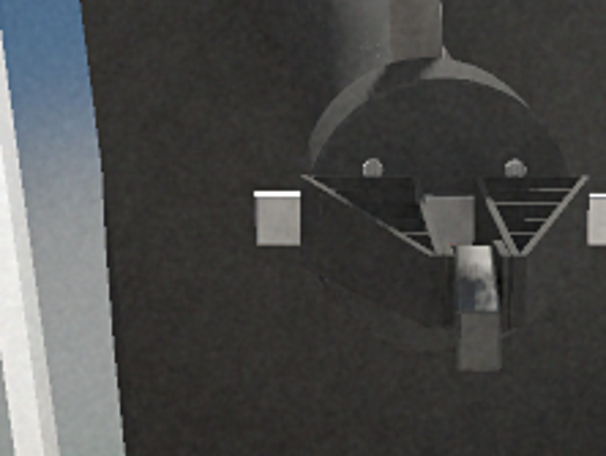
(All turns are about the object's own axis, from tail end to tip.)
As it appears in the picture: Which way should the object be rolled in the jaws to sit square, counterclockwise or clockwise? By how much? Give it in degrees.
0°
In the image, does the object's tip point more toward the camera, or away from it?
toward
